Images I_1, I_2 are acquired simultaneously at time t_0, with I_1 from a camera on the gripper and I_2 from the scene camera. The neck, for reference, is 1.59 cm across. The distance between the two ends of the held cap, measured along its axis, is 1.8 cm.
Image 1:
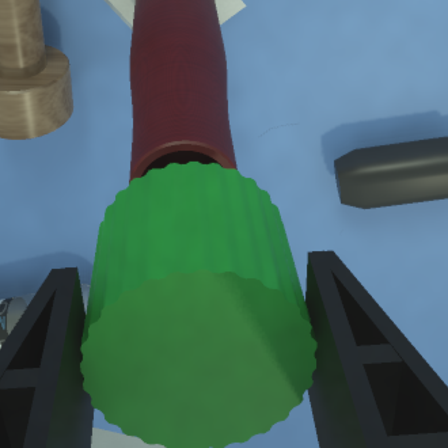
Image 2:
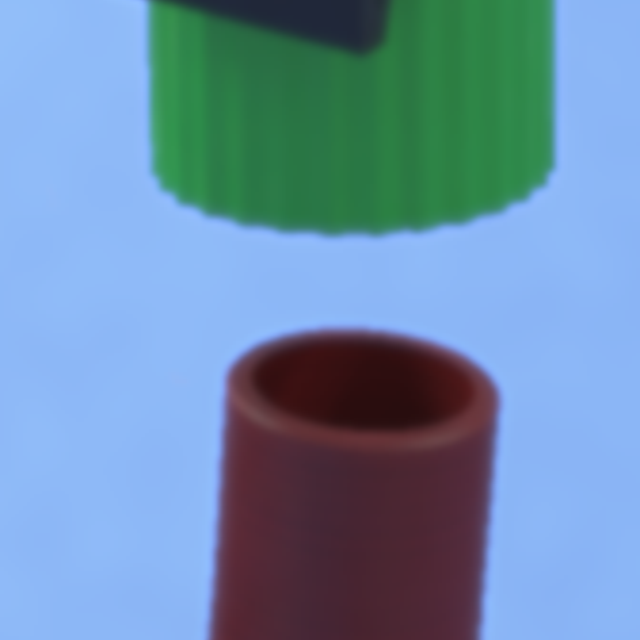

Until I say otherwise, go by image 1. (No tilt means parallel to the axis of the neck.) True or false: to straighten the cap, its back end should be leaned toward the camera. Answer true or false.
false

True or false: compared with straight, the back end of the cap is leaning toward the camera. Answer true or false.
true

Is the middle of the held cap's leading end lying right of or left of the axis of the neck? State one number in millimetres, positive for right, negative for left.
+0.6

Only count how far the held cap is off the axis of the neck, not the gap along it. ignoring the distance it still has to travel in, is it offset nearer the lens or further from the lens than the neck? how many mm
nearer the lens, 1.9 mm

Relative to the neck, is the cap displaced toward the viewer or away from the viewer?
Toward the viewer
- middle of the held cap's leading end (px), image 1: (191, 242)
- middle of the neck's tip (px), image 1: (184, 188)
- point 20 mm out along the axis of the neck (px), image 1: (190, 299)
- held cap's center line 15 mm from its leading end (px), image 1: (197, 338)
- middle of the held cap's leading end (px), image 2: (352, 163)
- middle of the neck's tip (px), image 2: (363, 383)
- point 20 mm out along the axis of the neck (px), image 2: (387, 58)
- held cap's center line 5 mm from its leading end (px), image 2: (351, 80)
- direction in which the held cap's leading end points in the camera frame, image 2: [0.03, 0.95, 0.32]
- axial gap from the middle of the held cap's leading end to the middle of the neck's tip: 12.9 mm
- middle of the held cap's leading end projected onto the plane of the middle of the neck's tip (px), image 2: (337, 371)
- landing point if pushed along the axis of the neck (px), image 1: (187, 176)

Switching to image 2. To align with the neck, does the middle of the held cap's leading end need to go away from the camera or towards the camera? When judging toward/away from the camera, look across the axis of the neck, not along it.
towards

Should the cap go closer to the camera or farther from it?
Closer
